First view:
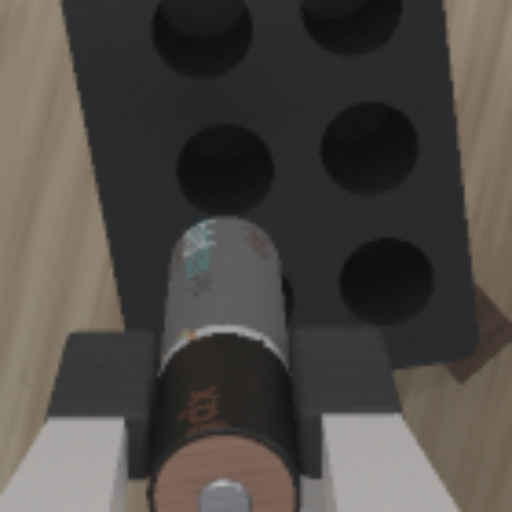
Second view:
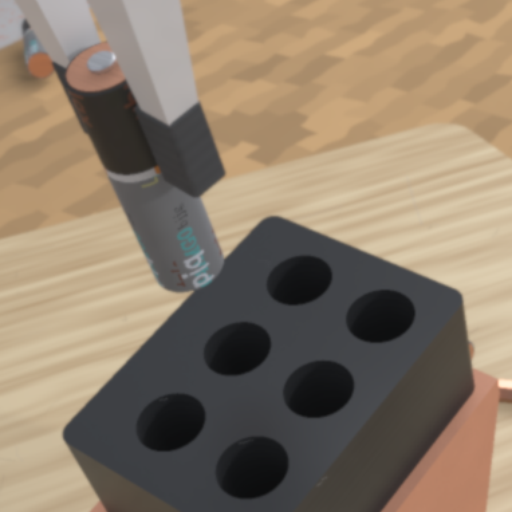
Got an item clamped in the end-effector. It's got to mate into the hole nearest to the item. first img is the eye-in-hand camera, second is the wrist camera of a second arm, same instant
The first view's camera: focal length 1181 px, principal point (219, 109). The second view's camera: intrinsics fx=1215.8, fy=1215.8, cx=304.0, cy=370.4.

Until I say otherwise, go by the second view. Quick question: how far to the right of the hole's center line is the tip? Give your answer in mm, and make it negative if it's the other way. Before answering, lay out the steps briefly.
Tip at (189, 266), hole at (237, 348)
Gap along the axis ≈ 28.8 mm
Pushed straight in, it lands at (224, 357)
Its miss has a component of 14.9 px to the left
Scale that way ≈ 4.62 px/mm
Offset = 14.9 / 4.62 = 3.2 mm
Answer: -3.2
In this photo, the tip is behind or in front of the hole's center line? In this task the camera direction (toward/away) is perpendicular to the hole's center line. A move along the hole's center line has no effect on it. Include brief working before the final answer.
The second view: tip at (189, 266), hole at (237, 348)
The first view: tip at (225, 266), hole at (225, 171)
Let g be the gap along the axis, d the offset away from the second view's camera, and s the offset to the right in the second view
s ≈ -3.2 mm
In the second view it looks 18.5 mm out along the axis: 0.67 g + 0.74 d + 0.01 s = 18.5
In the first view it looks -0.6 mm across the axis (right is positive): -0.88 d + 0.48 s = -0.6
Solving: g = 28.8 mm, d = -1.1 mm
Answer: in front
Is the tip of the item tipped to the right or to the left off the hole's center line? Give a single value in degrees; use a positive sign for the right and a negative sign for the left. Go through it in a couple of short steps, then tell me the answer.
Tip at (189, 266)
50 mm back along its center line: (103, 65)
If it were straight, that would be at (111, 63)
The difference has a component of 8.4 px to the left
At about 6.01 px/mm, that's 8.4 / 6.01 = 1.4 mm
Its tail end leans asin(1.4 / 50) = 2° that way, so its tip points to the right
Answer: 2
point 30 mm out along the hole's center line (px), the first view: (228, 246)
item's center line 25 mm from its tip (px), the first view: (224, 361)
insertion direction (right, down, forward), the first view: [-0.01, -0.27, 0.96]
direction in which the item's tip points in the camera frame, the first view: [0.01, -0.30, 0.95]
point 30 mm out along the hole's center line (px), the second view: (202, 253)
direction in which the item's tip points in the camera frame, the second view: [0.22, 0.61, 0.77]
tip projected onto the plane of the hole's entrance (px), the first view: (222, 191)
